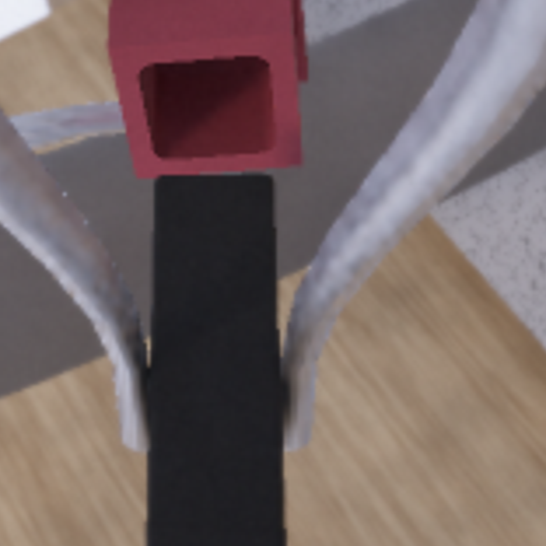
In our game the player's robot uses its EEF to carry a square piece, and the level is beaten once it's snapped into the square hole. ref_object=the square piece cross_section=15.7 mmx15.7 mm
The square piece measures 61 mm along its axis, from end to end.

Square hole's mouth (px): (209, 109)
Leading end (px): (214, 213)
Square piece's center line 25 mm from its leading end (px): (215, 361)
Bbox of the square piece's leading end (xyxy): [157, 173, 270, 250]
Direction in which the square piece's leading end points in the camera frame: [-0.02, -0.85, 0.53]
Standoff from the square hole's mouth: 16.0 mm
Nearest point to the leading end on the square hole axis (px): (209, 195)
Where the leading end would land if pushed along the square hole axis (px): (214, 128)
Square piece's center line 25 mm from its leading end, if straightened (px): (215, 361)

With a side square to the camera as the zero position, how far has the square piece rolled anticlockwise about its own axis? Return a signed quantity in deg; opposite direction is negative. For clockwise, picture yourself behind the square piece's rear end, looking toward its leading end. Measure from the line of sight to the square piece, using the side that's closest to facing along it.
+0.5

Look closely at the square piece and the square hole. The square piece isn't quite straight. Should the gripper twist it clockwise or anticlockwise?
anticlockwise

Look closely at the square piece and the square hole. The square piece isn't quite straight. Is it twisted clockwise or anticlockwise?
clockwise

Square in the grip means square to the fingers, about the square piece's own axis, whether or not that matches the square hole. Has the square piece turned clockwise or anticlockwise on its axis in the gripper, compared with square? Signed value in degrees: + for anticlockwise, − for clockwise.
0.0

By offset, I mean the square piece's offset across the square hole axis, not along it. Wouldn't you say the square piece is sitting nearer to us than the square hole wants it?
No
